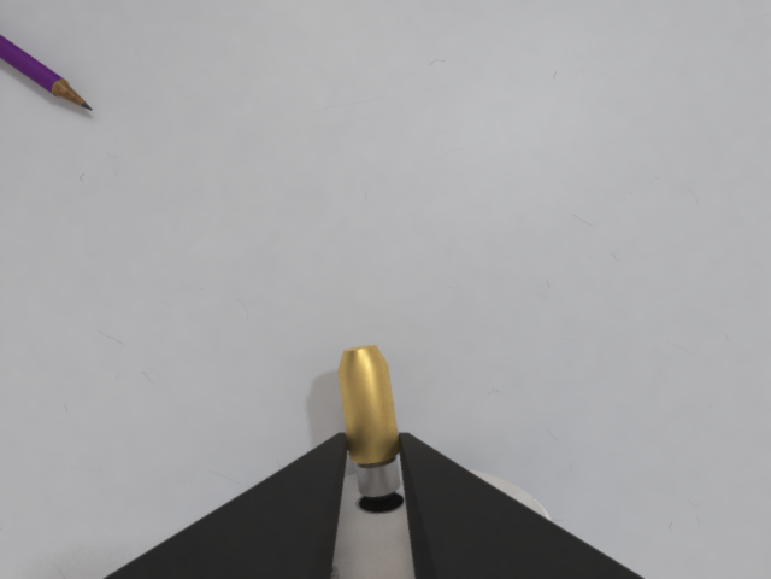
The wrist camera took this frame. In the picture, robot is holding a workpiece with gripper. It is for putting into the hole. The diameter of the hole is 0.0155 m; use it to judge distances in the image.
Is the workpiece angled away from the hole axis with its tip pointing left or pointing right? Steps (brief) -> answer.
Tip at [380, 493]
50 mm back along its center line: [360, 351]
If it were straight, that would be at [370, 350]
The difference has a component of 9.6 px left
At about 2.82 px/mm, that's 9.6 / 2.82 = 3.4 mm
Its rear end leans asin(3.4 / 50) = 4° that way, so its tip points right
So: right
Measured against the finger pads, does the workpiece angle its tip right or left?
right
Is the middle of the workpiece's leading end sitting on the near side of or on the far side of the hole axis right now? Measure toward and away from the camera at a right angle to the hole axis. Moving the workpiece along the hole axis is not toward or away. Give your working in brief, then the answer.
Tip at [380, 493], hole at [381, 501]
Gap along the axis ≈ 0.5 mm
Pushed straight in, it lands at [380, 494]
Its miss has a component of 7.0 px to the far side
Scale that way ≈ 1.29 px/mm
Offset = 7.0 / 1.29 = 5.4 mm
So: far side
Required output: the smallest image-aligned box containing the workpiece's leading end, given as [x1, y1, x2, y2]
[366, 486, 395, 500]
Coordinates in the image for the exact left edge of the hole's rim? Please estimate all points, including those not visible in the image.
[358, 503]
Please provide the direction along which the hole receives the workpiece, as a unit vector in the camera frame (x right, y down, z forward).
[0.07, 1.00, -0.03]
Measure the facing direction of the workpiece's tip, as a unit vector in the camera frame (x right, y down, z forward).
[0.14, 0.99, -0.02]
